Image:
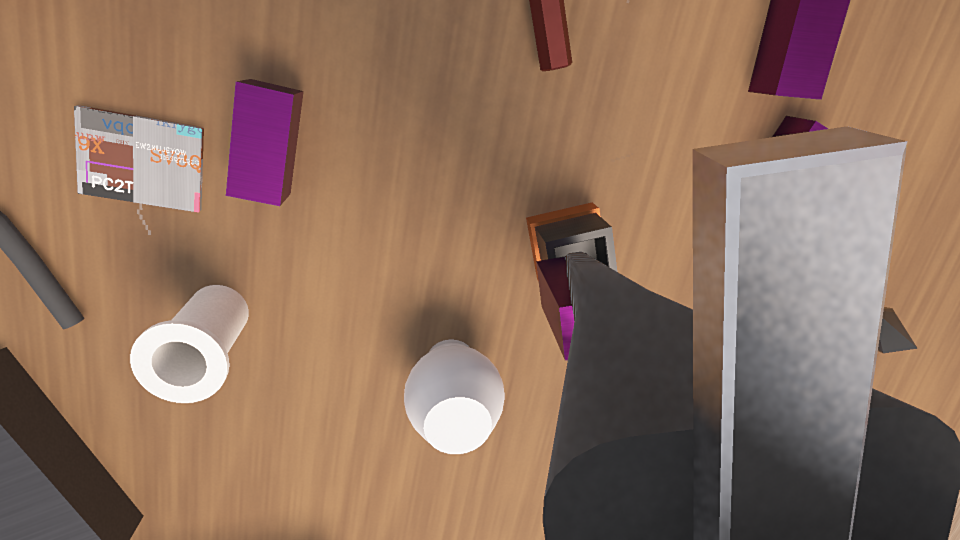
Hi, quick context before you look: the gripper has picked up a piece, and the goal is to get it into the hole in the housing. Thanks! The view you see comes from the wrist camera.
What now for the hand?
Twist the piece 3 degrees counterclockwise, as seen from its rear end. Move the piece 6.3 mm right and 2.9 mm up in the image. Then push it straight in.
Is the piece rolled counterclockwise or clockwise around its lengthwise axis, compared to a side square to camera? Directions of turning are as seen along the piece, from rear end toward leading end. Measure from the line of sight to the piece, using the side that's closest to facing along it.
Clockwise
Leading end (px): (563, 280)
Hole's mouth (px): (583, 265)
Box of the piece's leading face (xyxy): [536, 252, 589, 306]
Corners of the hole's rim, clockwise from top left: (554, 248), (604, 236), (610, 282), (562, 294)
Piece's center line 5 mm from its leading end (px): (567, 287)
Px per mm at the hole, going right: 3.4
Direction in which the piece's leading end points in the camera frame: [-0.08, -0.37, 0.92]
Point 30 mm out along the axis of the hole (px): (618, 311)
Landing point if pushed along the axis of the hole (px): (561, 276)
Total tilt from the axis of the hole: 1 degree
